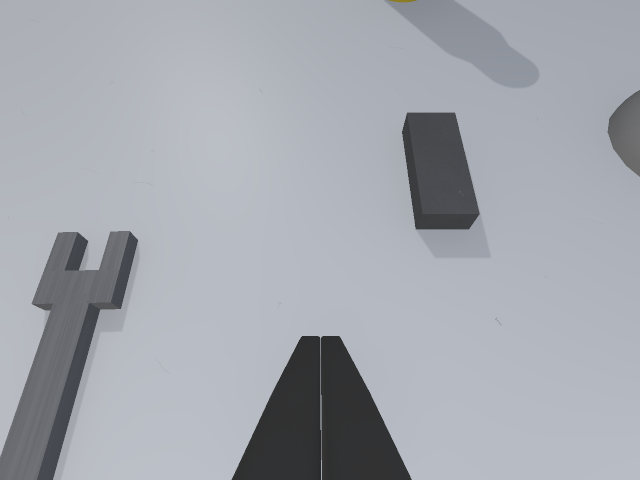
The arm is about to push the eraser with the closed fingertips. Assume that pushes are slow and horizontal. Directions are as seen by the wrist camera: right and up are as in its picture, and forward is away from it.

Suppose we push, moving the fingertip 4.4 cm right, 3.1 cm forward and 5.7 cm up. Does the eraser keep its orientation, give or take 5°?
No.

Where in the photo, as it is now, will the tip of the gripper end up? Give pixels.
(419, 196)

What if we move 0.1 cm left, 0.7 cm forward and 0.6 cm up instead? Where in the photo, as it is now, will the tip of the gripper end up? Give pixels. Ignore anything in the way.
(317, 321)

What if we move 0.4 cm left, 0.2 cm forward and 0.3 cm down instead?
(309, 348)
